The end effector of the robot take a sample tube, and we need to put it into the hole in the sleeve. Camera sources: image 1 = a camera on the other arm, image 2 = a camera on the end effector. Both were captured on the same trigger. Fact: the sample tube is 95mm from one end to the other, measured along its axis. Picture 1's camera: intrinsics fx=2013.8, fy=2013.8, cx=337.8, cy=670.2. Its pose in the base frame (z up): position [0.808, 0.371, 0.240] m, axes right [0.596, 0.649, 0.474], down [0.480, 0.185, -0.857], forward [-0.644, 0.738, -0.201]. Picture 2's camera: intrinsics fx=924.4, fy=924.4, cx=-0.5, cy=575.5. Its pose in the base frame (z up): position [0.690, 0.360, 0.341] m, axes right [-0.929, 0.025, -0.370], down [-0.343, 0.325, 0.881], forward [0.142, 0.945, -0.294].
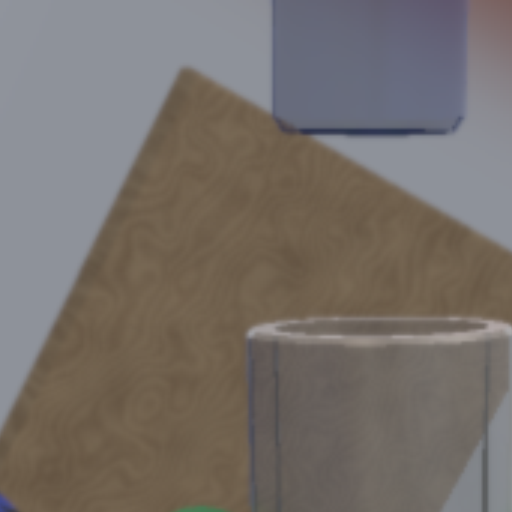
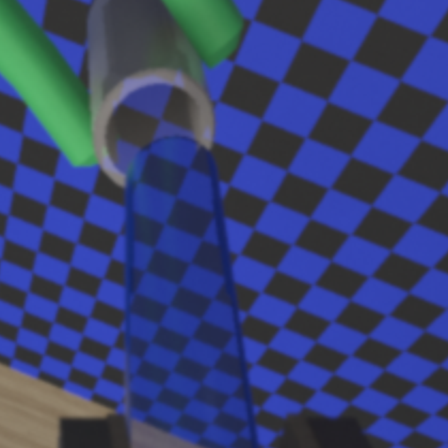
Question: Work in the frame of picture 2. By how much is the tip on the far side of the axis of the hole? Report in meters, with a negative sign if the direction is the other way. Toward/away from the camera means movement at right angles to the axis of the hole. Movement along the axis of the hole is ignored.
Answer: 0.0010
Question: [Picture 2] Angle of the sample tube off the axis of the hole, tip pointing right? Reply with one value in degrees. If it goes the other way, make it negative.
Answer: 2
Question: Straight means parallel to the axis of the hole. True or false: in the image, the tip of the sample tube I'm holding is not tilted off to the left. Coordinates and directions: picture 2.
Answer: True
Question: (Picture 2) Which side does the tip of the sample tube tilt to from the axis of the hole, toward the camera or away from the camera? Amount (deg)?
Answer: 2 degrees away
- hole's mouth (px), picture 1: [381, 326]
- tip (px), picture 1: [368, 131]
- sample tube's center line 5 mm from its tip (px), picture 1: [369, 53]
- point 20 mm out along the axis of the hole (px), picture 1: [378, 17]
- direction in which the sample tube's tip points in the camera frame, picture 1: [0.00, 0.95, 0.30]
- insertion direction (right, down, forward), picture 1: [0.01, 0.97, 0.25]
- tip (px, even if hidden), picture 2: [170, 179]
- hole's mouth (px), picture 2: [154, 134]
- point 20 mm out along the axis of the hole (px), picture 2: [163, 200]
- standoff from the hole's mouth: 0.0128 m
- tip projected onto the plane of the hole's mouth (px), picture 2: [164, 138]
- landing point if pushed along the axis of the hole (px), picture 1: [370, 325]
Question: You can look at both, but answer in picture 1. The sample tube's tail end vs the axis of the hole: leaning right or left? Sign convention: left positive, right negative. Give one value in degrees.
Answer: -1
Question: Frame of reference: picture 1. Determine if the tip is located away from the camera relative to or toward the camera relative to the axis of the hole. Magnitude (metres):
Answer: 0.0015 m away
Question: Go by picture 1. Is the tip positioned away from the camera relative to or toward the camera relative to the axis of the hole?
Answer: away
